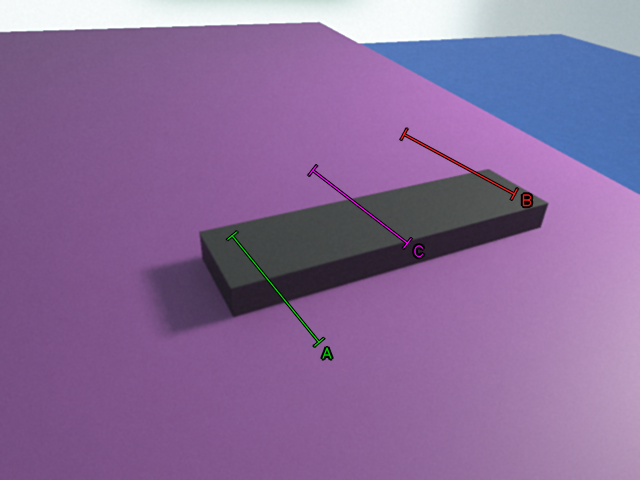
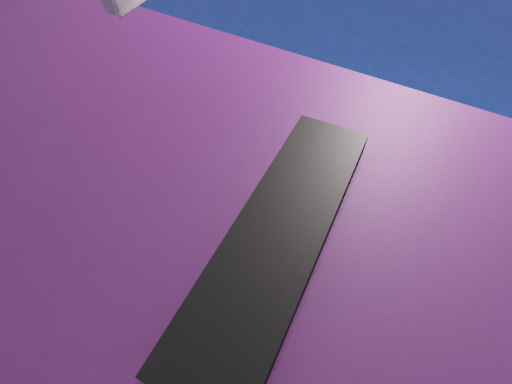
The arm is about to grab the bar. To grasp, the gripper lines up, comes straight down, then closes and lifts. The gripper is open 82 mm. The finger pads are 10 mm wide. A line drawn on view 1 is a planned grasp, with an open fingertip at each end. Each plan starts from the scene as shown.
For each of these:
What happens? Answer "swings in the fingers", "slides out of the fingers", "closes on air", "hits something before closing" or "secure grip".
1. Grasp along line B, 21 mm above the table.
closes on air
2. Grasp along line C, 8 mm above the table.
hits something before closing
